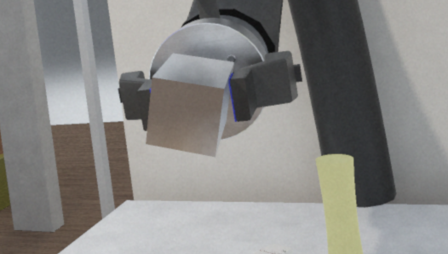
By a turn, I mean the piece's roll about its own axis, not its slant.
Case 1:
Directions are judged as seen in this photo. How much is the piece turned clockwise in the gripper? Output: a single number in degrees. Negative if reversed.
17
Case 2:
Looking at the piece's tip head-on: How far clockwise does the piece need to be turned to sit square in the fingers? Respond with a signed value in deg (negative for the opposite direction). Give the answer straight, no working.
-17
